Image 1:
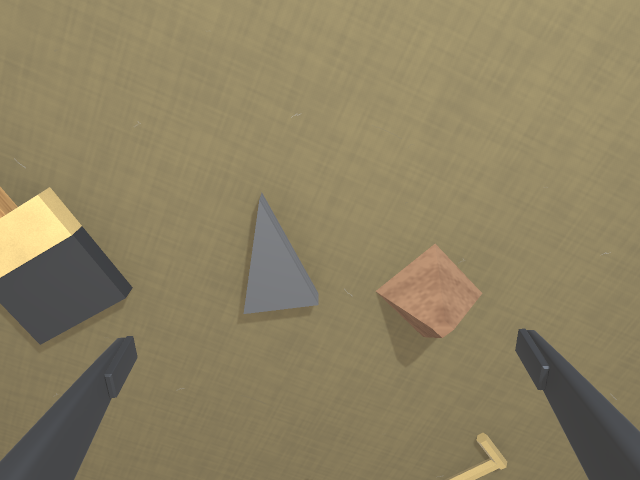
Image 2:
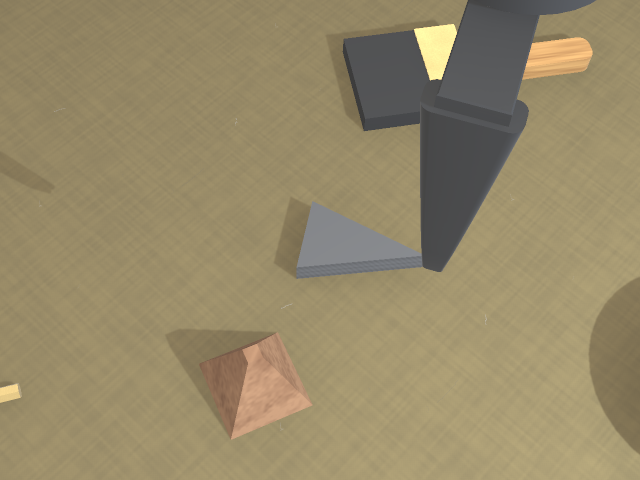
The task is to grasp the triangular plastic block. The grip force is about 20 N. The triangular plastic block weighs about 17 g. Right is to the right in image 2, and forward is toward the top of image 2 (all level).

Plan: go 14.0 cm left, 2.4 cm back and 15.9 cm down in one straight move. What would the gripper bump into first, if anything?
The table
